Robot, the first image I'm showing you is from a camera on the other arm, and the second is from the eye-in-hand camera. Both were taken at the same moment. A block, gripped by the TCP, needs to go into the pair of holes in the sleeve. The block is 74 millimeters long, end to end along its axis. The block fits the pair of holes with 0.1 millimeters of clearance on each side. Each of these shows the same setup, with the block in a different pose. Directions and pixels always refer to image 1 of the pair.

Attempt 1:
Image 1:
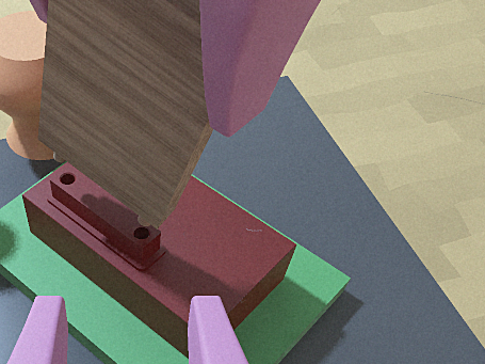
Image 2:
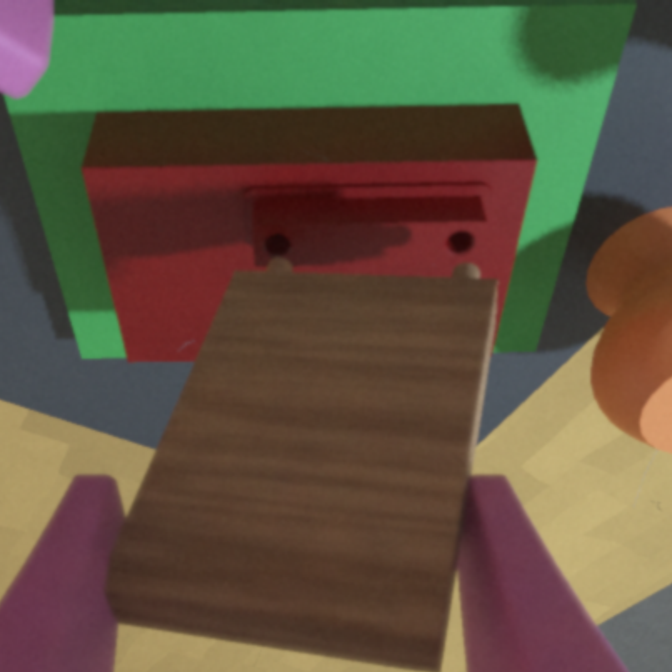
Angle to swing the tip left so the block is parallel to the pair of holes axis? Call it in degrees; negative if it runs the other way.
-10.7

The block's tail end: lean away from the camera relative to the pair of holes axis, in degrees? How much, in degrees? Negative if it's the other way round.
-9.4

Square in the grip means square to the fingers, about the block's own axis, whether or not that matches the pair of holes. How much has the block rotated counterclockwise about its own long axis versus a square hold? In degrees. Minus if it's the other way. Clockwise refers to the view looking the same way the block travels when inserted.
9.0
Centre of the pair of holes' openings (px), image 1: (103, 204)
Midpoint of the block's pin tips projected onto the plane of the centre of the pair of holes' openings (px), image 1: (103, 204)

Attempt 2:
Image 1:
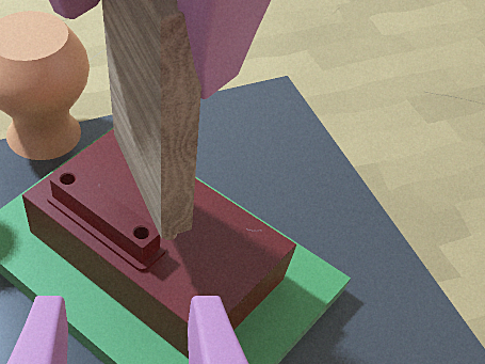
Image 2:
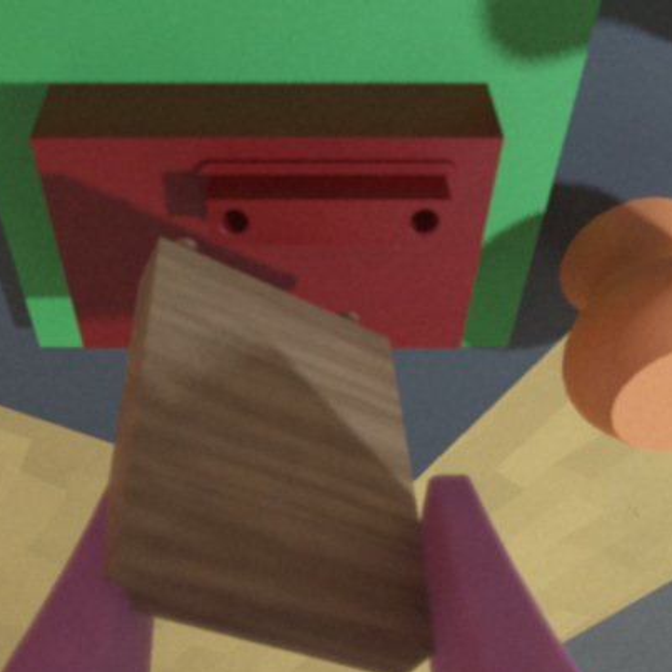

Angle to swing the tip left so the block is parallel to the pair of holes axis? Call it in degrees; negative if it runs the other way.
2.8

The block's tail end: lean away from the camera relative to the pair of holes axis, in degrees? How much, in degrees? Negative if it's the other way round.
-0.6

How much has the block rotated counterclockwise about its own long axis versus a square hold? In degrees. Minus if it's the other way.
-28.5
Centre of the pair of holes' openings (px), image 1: (103, 204)
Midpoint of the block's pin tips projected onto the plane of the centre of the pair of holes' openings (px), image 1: (150, 203)

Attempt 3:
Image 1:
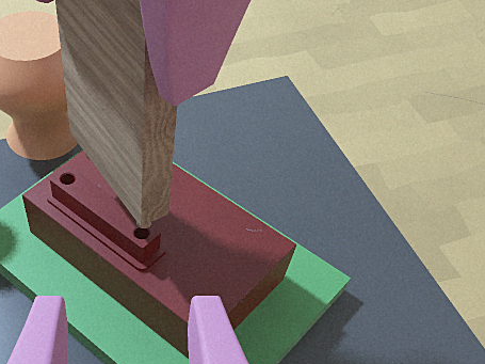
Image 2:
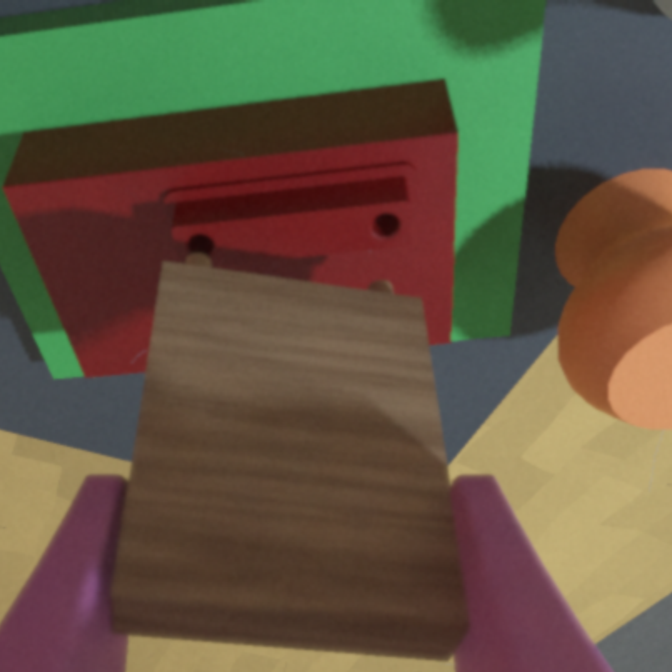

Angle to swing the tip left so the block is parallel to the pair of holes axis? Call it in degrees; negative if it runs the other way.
0.0

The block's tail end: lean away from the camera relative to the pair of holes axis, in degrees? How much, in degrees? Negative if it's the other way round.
0.0

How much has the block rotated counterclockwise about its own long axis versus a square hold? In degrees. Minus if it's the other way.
-9.7
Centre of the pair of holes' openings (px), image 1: (103, 204)
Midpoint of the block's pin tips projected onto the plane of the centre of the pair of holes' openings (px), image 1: (117, 196)

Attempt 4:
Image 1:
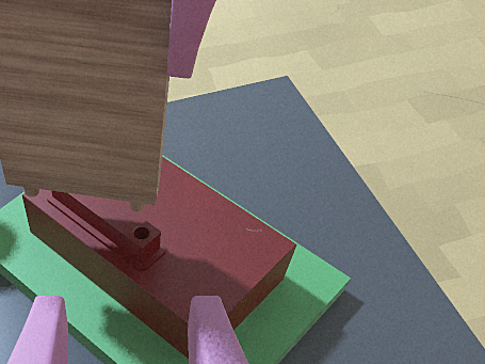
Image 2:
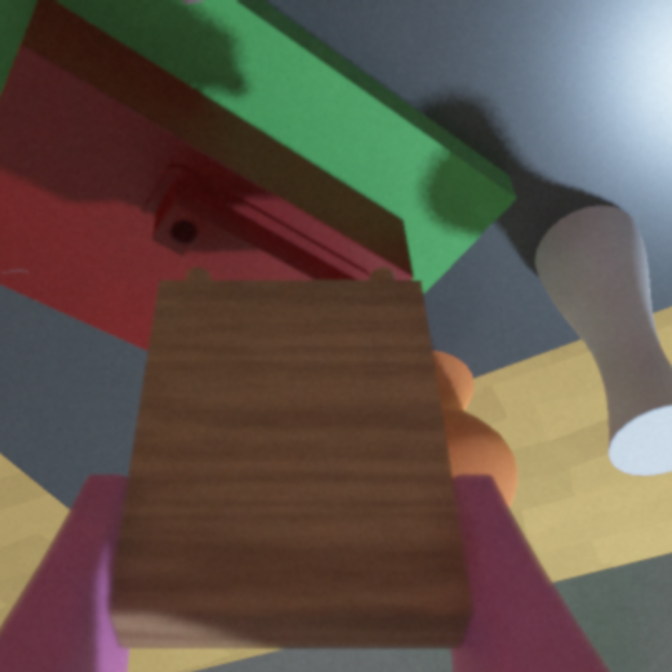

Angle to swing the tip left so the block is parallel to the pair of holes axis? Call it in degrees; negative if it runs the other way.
-1.2

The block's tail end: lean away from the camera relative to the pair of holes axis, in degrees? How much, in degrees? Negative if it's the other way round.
-1.1

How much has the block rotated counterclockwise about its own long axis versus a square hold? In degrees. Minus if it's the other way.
0.0
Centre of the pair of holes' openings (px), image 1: (103, 204)
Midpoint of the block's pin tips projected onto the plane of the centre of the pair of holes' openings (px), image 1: (85, 211)

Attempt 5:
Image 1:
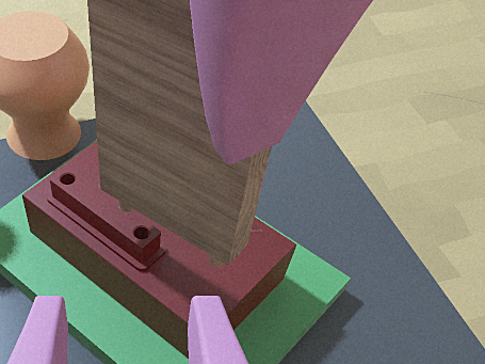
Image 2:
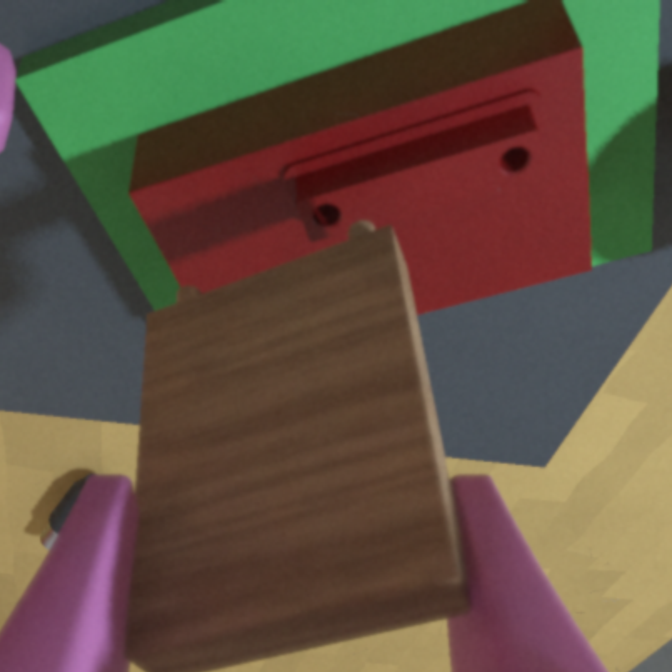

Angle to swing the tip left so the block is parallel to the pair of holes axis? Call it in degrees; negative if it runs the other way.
0.5

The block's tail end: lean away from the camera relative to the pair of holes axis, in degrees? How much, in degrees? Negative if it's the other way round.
2.0

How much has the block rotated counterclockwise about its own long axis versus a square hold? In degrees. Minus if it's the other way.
22.2
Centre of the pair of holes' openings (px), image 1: (103, 204)
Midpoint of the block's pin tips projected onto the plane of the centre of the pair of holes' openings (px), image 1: (168, 249)

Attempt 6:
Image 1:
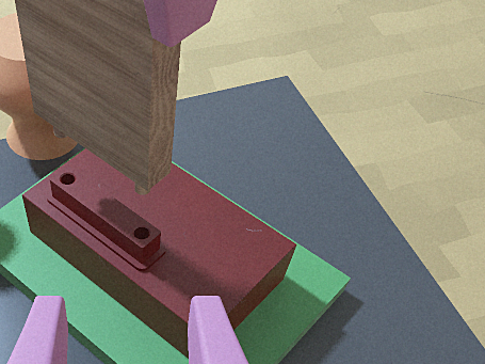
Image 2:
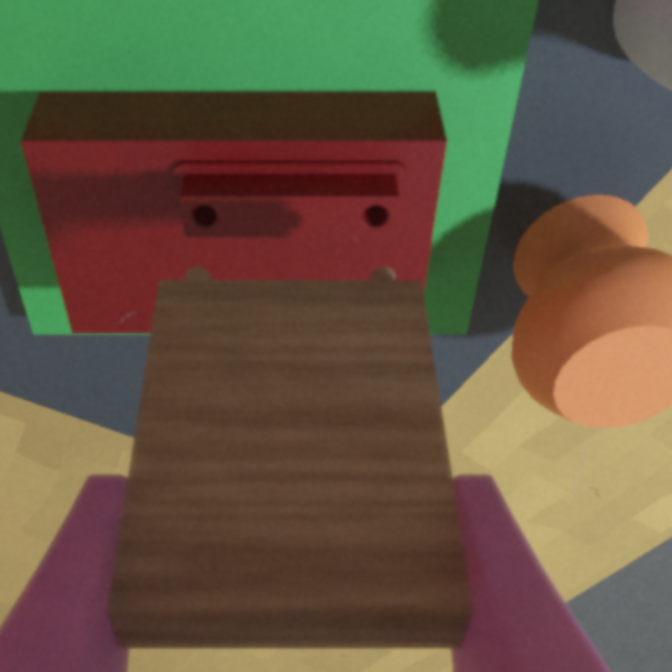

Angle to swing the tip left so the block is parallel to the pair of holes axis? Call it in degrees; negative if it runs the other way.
0.0

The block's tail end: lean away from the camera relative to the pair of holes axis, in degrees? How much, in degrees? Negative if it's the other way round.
0.0

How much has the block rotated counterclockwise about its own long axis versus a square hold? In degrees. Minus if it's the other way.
0.0
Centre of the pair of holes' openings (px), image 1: (103, 204)
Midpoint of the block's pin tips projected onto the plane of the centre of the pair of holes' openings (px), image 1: (103, 204)
